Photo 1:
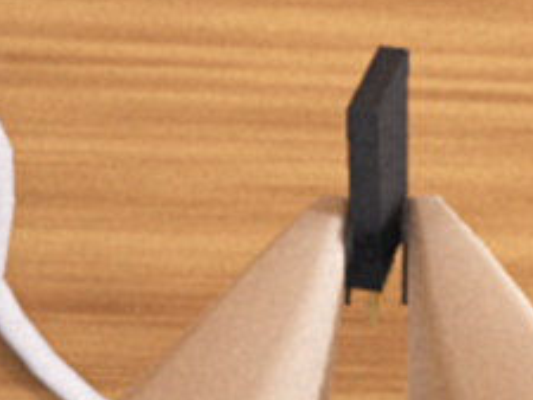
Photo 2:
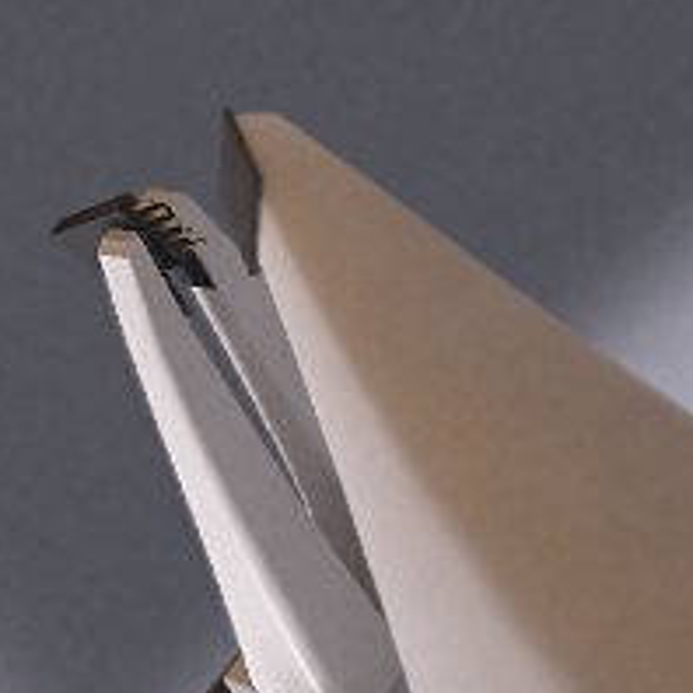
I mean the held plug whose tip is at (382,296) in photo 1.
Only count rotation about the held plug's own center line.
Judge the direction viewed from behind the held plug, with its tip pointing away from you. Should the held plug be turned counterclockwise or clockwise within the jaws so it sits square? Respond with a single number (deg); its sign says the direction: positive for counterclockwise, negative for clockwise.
13
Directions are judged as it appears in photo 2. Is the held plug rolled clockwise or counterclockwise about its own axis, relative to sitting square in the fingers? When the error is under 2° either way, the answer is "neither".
counterclockwise
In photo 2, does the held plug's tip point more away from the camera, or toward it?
toward
